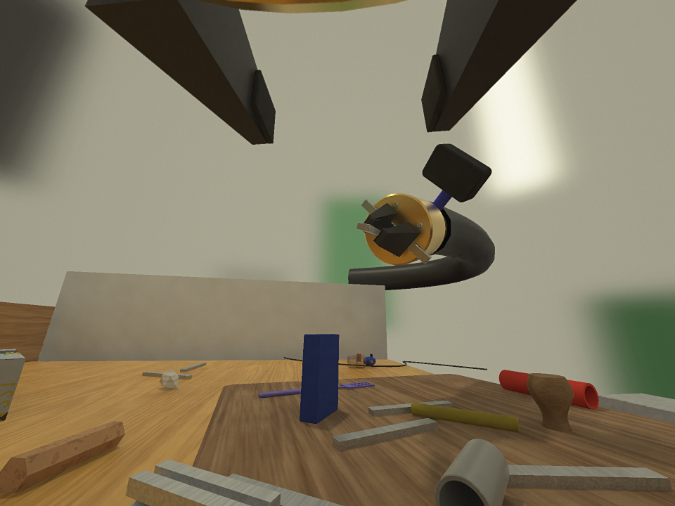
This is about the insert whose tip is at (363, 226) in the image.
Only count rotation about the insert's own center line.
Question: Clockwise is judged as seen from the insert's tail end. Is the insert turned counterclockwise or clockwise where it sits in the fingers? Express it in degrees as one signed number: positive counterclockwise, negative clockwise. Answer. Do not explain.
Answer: -30
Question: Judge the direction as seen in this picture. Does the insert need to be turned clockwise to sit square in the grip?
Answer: Yes
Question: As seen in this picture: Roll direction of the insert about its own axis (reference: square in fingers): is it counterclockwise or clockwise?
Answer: Counterclockwise
